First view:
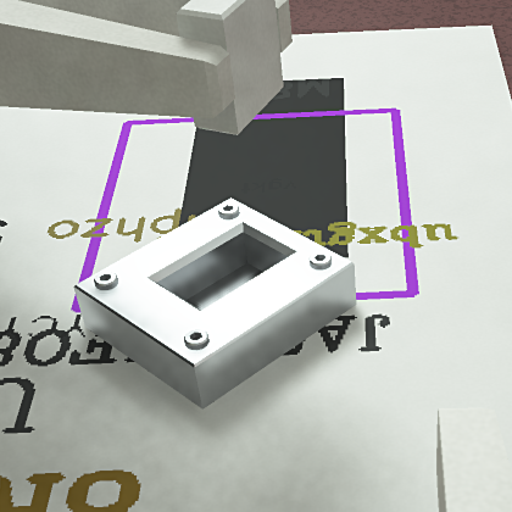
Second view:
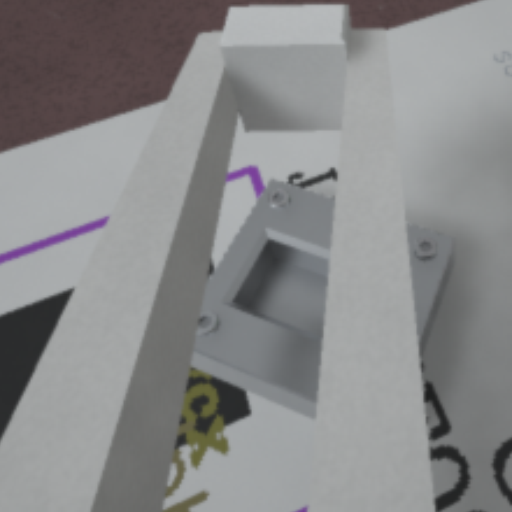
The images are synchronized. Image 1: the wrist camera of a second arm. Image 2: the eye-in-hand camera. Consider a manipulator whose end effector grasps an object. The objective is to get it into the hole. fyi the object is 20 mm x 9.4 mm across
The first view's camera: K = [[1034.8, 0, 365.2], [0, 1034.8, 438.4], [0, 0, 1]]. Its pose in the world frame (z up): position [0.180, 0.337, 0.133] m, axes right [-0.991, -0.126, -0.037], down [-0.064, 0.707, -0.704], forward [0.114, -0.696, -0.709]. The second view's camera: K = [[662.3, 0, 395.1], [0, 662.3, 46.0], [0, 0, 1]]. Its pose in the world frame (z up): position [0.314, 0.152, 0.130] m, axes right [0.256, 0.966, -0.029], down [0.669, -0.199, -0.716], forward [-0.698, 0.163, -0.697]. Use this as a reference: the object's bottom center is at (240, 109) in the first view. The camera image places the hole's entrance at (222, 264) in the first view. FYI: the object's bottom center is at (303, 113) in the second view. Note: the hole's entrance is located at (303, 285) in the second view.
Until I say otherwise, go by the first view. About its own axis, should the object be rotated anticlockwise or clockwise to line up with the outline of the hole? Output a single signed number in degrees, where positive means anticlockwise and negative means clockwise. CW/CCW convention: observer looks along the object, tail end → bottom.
-21

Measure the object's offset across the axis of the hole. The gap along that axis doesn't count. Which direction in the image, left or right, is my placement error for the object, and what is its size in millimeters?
Right, 8.6 mm

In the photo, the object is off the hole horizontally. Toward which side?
The right side

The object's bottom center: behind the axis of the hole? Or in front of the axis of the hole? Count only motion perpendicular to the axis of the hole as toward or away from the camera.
in front

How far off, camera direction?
10.2 mm too close to the camera.

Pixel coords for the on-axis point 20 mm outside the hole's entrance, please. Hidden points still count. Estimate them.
(210, 189)

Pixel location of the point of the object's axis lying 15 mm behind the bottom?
(230, 34)

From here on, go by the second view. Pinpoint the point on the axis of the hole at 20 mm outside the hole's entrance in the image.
(290, 238)

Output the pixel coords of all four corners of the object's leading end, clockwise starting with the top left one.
(256, 98), (354, 96), (352, 129), (250, 131)

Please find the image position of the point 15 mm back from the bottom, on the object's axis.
(292, 56)

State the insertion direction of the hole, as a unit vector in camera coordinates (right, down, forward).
[0.03, 0.72, 0.70]

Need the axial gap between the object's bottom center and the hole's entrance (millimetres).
42.9

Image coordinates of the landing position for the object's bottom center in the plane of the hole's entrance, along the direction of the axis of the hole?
(326, 233)

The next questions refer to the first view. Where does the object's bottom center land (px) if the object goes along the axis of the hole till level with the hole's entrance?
(263, 285)

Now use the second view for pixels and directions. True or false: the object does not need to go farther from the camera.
True

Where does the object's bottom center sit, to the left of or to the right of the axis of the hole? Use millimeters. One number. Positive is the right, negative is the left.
7.7

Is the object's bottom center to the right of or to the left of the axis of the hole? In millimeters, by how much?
7.7 mm right
